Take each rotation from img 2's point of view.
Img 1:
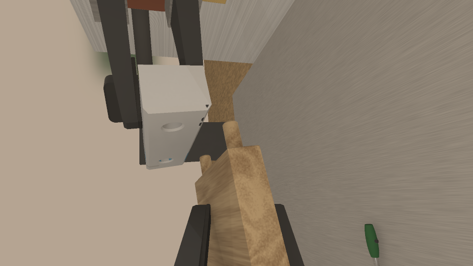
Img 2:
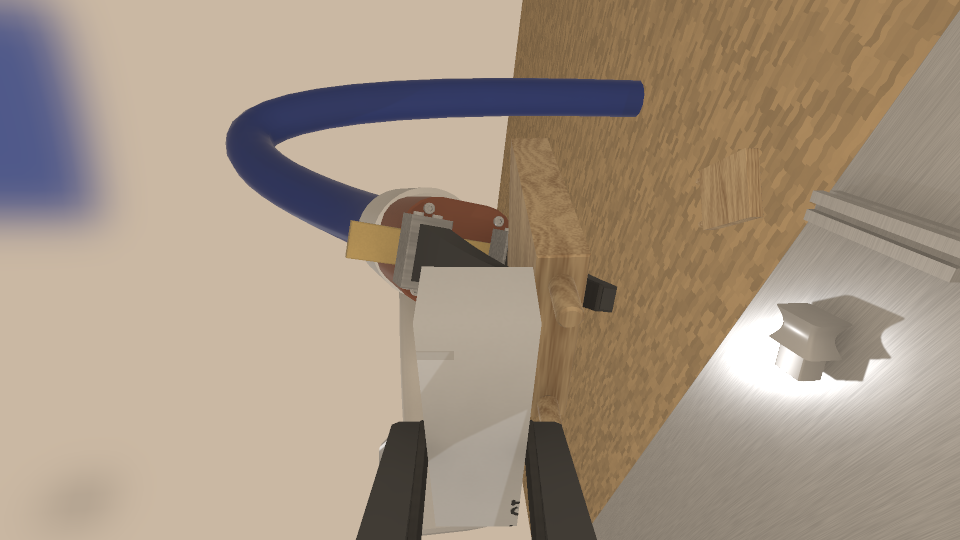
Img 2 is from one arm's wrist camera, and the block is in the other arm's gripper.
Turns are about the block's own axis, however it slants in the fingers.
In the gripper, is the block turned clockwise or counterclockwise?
Counterclockwise
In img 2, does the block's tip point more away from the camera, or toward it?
Toward
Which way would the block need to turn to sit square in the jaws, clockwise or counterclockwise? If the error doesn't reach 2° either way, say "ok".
Clockwise
